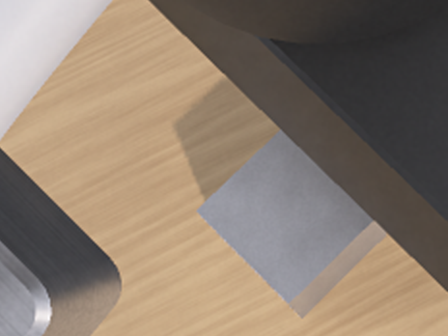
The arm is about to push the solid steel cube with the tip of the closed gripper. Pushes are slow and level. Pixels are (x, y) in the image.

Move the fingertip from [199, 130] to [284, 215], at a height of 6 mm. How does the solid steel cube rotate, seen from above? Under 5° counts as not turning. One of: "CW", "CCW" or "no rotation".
no rotation
